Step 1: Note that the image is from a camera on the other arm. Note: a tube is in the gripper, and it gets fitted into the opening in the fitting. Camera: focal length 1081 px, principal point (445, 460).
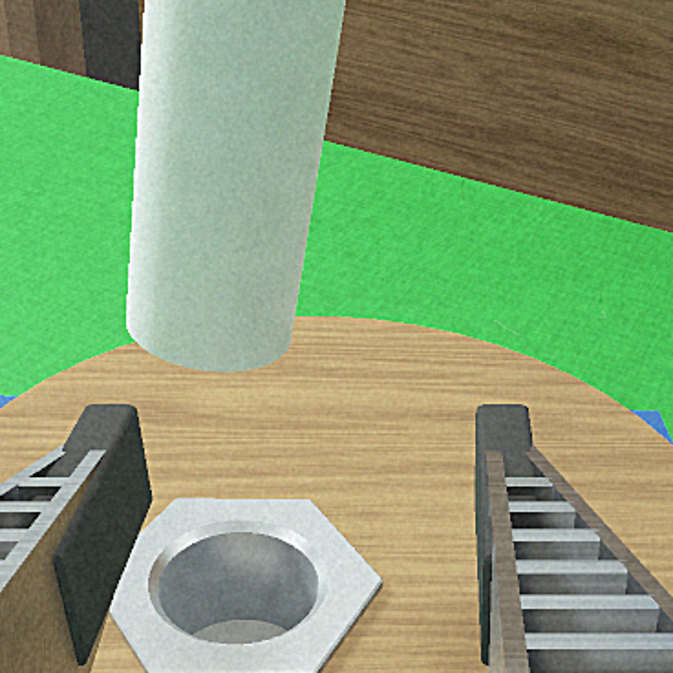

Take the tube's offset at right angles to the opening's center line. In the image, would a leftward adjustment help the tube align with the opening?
No
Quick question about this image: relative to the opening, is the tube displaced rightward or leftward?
It's displaced leftward.
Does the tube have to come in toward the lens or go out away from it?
in
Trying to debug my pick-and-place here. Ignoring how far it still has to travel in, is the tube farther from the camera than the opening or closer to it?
Farther
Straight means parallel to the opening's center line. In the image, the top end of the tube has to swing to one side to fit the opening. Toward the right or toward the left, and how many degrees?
Toward the left, 6.9°
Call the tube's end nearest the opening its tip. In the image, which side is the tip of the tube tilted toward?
Left
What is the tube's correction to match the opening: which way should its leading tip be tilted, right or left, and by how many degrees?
Right, 6.9 degrees
